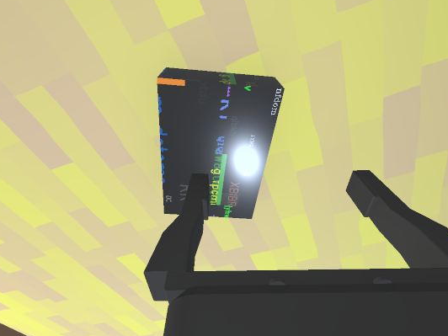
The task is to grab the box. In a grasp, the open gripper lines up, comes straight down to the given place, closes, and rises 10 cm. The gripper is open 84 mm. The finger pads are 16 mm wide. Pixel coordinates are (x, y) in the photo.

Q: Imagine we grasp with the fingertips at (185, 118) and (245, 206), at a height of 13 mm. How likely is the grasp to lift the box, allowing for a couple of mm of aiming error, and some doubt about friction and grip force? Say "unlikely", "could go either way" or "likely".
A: unlikely
